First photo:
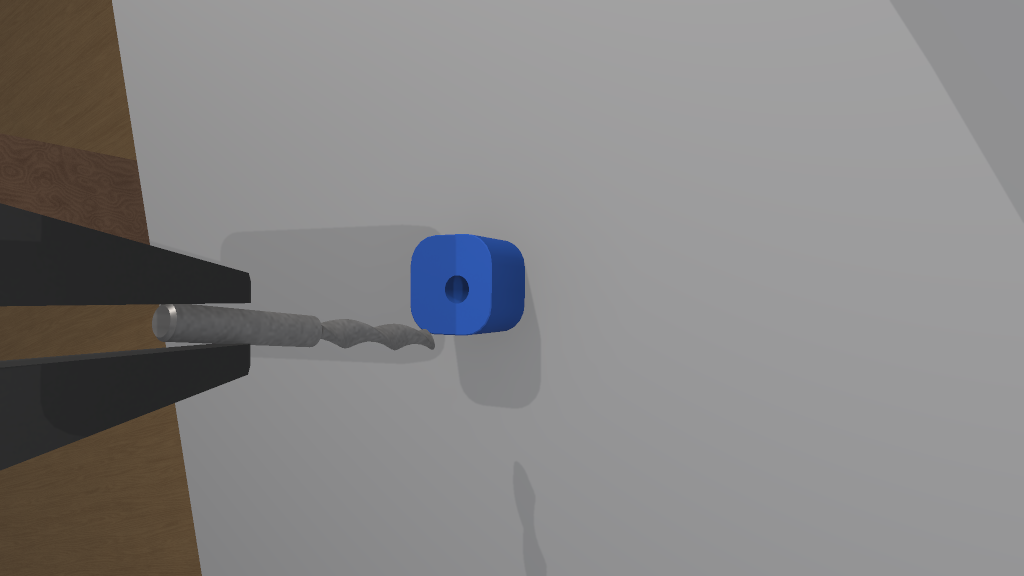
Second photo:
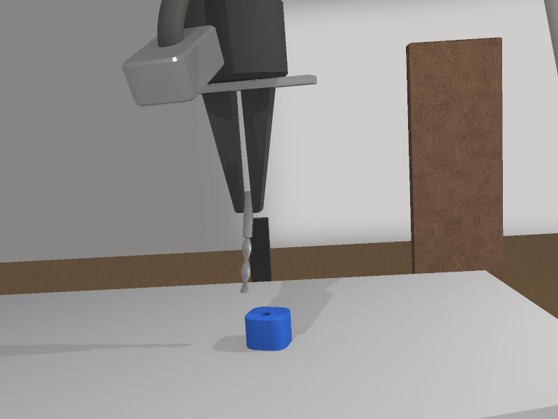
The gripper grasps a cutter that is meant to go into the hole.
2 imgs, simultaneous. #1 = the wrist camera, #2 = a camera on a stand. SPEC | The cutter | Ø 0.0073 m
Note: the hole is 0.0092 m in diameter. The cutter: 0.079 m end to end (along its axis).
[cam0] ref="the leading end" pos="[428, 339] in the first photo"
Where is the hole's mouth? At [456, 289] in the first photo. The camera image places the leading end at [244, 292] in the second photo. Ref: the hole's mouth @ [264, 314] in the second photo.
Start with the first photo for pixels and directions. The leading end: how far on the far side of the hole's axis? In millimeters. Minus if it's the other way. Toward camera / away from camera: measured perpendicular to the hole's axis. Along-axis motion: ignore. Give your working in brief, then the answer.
The first photo: leading end at [428, 339], hole at [456, 289]
The second photo: leading end at [244, 292], hole at [264, 314]
Let g be the gap along the axis, d the offset away from the first photo's camera, and s the offset downward in the first photo
s ≈ 15.0 mm
In the first photo it looks 8.1 mm out along the axis: 0.54 g + 0.84 d - 0.06 s = 8.1
In the second photo it looks 17.8 mm out along the axis: 0.95 g + 0.3 d + 0.09 s = 17.8
Solving: g = 17.5 mm, d = -0.5 mm
=> -0.5
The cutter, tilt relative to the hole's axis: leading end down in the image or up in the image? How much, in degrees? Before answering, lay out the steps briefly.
Leading end at [428, 339]
50 mm back along its center line: [289, 330]
If it were straight, that would be at [297, 353]
The difference has a component of 23.6 px up in the image
At about 4.5 px/mm, that's 23.6 / 4.5 = 5.2 mm
Its rear end leans asin(5.2 / 50) = 6° that way, so its leading end points down in the image
=> down, 6°
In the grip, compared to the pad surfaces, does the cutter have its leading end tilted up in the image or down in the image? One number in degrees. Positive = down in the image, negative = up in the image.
+6
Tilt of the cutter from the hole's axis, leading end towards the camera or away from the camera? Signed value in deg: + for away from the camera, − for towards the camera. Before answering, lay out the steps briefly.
If it were straight, the cutter would be seen about 35° from end-on
It's seen about 38° from end-on
Its rear end leans 38 - 35 = 3° away from the camera, so its leading end points towards the camera
=> -3
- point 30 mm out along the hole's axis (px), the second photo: [262, 276]
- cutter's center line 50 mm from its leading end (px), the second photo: [247, 228]
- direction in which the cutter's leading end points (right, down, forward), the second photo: [-0.06, 0.99, 0.10]
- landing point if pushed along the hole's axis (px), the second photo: [246, 314]
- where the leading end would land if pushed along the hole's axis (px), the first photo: [459, 335]
